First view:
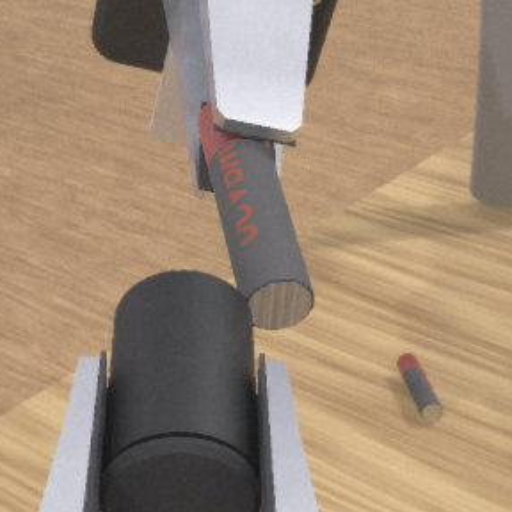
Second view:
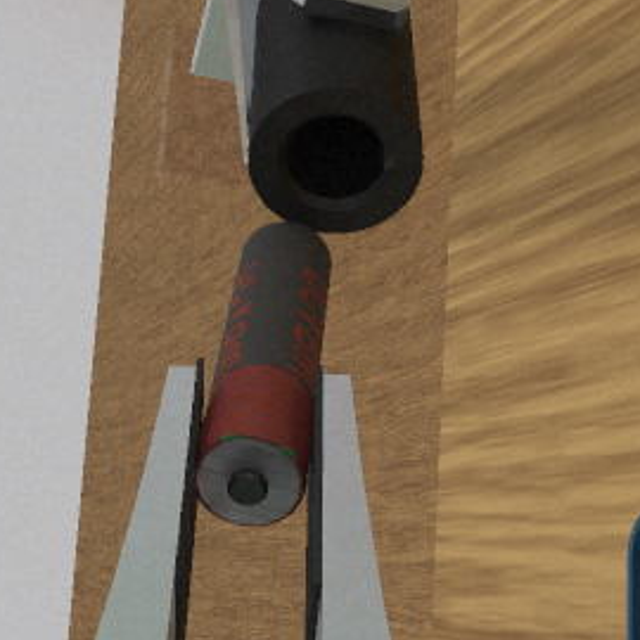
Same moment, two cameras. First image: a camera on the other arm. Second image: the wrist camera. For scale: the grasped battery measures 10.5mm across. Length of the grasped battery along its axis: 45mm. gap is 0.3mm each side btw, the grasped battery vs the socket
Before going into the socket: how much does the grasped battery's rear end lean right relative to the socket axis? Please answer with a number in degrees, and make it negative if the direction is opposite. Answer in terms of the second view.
-4
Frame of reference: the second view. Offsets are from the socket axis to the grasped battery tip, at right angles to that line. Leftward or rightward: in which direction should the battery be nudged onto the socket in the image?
Rightward
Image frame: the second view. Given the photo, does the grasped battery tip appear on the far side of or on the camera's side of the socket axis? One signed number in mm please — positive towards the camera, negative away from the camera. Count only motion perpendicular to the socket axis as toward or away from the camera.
-12.5
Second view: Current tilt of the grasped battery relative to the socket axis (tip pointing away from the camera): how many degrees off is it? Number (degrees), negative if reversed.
10
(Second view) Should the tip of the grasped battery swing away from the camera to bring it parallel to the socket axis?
No
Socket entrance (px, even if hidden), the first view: (183, 324)
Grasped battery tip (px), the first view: (279, 306)
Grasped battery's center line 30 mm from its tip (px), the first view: (242, 171)
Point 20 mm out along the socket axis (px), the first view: (185, 239)
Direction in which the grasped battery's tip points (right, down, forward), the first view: [0.17, 0.68, -0.71]
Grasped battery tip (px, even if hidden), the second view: (286, 261)
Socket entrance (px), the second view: (335, 163)
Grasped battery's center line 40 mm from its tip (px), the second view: (252, 458)
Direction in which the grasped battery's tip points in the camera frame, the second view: [0.07, -0.46, 0.89]
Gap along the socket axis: 1.7 mm
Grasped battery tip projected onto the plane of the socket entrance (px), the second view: (286, 252)
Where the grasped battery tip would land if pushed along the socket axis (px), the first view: (279, 314)
